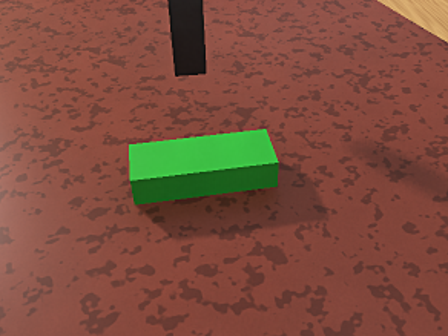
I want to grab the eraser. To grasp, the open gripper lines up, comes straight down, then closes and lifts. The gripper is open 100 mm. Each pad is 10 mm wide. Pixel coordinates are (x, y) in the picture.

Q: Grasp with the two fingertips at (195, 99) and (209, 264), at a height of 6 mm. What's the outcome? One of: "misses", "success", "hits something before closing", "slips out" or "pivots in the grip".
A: success
